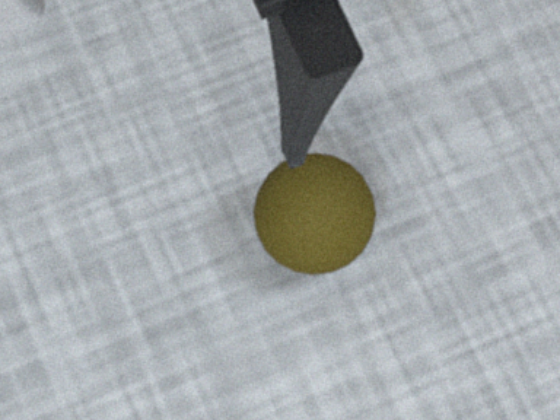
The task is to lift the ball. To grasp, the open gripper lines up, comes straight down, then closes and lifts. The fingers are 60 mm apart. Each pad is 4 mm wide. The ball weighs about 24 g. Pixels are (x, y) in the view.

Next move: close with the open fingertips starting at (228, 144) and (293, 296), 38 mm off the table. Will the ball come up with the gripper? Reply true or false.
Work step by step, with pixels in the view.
Way in: clear.
Between the pads: nothing. They close 5 mm to the side of it.
Answer: false
